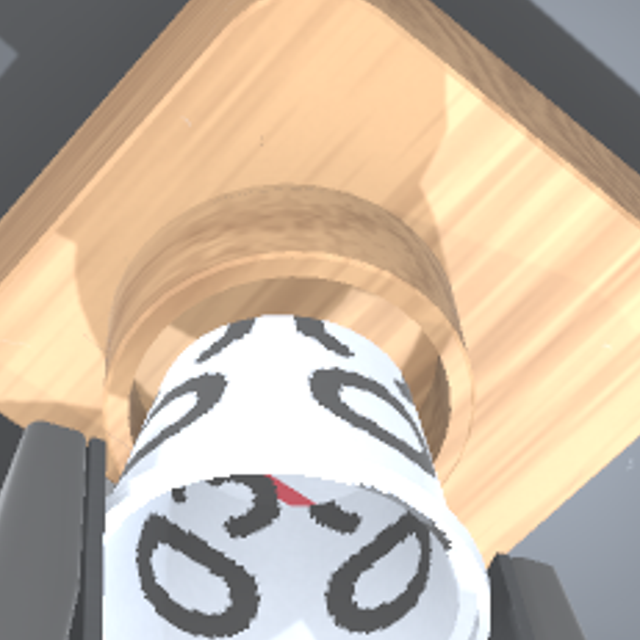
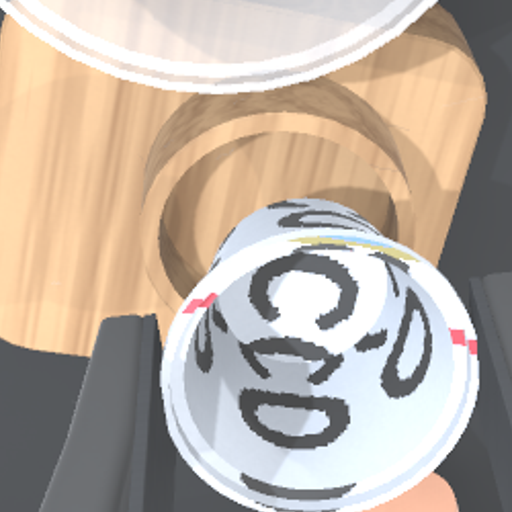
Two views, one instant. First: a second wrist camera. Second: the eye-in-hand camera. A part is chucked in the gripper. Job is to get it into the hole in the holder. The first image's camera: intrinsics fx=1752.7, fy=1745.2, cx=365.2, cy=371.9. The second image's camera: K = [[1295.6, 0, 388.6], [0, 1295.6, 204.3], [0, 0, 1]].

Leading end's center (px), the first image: [286, 415]
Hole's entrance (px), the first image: [290, 415]
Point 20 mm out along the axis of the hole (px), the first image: [302, 546]
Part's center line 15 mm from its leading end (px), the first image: [279, 530]
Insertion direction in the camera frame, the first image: [-0.09, -0.55, 0.83]
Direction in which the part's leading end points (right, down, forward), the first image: [0.00, -0.64, 0.77]
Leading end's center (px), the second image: [302, 284]
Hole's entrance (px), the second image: [279, 239]
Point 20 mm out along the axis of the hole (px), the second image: [288, 326]
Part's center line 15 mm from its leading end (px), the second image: [313, 338]
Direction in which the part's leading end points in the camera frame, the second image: [-0.15, -0.37, 0.92]
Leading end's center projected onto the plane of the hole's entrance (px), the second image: [299, 259]
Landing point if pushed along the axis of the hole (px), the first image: [283, 380]

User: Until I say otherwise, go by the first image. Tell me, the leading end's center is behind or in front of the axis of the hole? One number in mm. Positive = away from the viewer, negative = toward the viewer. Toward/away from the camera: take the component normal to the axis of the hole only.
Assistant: -4.1

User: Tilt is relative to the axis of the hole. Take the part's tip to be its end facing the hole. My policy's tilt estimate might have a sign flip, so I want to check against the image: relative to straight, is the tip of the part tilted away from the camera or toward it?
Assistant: The tip is tilted toward the camera.

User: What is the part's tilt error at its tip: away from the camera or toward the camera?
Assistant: The tip is off by 5.7° toward the camera.

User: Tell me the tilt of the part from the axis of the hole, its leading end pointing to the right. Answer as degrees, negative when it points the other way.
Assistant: 5.2

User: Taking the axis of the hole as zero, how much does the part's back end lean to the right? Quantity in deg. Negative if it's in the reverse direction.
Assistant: -5.2

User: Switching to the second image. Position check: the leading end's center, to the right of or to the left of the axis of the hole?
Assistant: Right

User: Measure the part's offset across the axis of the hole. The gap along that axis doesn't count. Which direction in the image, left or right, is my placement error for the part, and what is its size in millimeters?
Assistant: Right, 2.3 mm

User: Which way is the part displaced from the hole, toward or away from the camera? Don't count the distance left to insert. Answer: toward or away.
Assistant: away
